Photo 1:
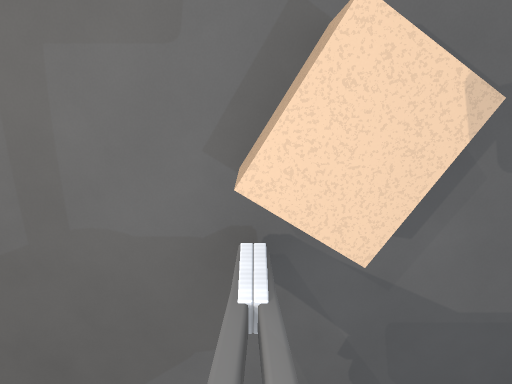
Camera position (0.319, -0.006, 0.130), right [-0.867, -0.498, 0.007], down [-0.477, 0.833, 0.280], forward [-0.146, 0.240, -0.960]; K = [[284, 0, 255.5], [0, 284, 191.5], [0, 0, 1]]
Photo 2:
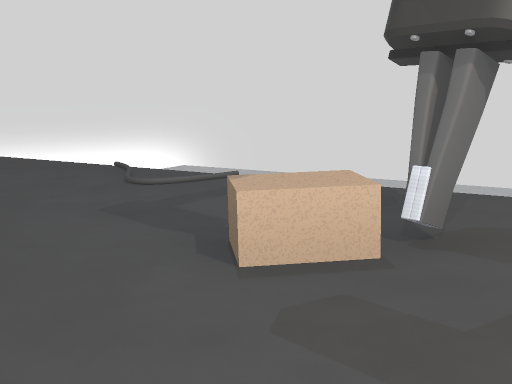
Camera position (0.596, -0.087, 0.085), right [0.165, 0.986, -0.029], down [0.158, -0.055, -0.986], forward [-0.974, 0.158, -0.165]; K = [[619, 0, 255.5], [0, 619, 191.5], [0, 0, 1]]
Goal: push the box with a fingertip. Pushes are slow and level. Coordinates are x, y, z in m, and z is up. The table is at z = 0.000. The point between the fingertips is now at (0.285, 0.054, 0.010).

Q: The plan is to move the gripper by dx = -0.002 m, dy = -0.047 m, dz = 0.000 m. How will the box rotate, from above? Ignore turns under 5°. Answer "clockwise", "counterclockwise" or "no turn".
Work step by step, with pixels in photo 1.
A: The push goes from (253, 259) to (310, 178).
In photo 1, it goes mostly up.
The center of mass is at (346, 139). Projected to the push's height, it's at (339, 137).
The push's line passes through the center of mass.
Pushing up, through the center of mass, slides it with almost no turn.
Answer: no turn

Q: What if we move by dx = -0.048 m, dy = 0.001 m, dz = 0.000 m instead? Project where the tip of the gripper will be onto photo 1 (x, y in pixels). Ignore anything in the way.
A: (336, 303)

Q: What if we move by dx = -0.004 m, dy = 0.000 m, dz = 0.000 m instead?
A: (259, 263)
